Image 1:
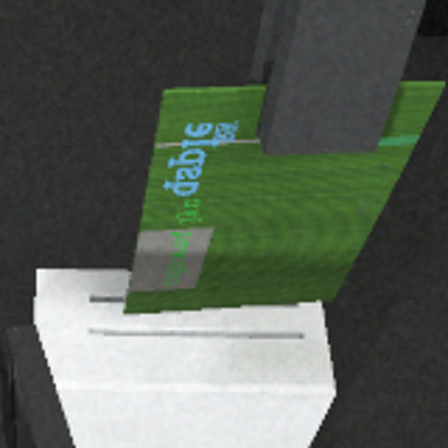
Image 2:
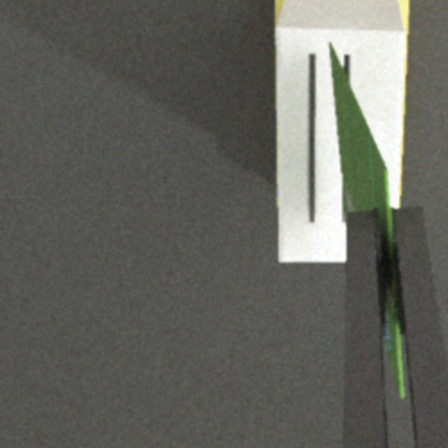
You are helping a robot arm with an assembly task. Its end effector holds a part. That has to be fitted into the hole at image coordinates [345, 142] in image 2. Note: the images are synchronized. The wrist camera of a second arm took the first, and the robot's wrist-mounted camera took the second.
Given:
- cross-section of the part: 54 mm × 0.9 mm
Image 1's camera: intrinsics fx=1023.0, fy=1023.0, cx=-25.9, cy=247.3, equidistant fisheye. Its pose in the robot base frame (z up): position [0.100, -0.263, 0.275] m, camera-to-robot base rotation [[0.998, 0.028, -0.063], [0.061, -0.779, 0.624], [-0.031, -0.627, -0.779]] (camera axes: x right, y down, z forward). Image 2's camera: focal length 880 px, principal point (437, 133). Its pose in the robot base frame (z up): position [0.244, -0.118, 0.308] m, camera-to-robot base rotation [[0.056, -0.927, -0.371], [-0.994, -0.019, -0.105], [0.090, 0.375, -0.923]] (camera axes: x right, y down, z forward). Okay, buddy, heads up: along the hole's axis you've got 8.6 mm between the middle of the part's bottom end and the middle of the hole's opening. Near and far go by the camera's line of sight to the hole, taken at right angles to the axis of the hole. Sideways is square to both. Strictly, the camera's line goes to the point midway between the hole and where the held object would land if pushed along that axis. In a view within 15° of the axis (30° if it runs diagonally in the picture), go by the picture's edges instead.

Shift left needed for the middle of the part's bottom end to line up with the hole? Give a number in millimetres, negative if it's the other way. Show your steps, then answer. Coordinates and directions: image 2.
Tip at (338, 131), hole at (345, 142)
Gap along the axis ≈ 8.6 mm
Pushed straight in, it lands at (338, 120)
Its miss has a component of 7.3 px left
Scale that way ≈ 3.35 px/mm
Offset = 7.3 / 3.35 = 2.2 mm
Final answer: -2.2
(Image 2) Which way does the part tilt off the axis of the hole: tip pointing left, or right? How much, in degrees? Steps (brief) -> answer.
Tip at (338, 131)
50 mm back along its center line: (365, 209)
If it were straight, that would be at (335, 210)
The difference has a component of 30.8 px right
At about 4.23 px/mm, that's 30.8 / 4.23 = 7.3 mm
Its back end leans asin(7.3 / 50) = 8° that way, so its tip points left
Final answer: Left, 8°
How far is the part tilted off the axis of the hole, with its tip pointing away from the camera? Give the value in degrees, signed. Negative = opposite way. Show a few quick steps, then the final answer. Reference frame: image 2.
If it were straight, the part would be seen about 22° from end-on
It's seen about 23° from end-on
Its back end leans 23 - 22 = 1° farther from the camera, so its tip points closer to the camera
Final answer: -1
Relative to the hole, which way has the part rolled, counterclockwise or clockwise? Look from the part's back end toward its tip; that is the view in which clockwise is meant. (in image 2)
Counterclockwise
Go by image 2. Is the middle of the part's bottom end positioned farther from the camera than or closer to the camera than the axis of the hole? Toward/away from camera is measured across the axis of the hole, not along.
Closer
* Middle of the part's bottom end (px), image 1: (230, 306)
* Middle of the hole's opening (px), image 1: (198, 332)
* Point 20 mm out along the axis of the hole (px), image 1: (210, 285)
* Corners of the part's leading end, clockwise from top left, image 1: (128, 312), (326, 298), (327, 301), (129, 315)
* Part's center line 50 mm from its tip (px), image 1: (272, 195)
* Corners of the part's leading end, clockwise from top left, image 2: (328, 46), (331, 46), (346, 209), (343, 210)
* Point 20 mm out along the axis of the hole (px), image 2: (344, 170)
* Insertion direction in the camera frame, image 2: [-0.09, -0.38, 0.92]
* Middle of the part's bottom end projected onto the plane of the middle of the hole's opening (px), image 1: (224, 326)
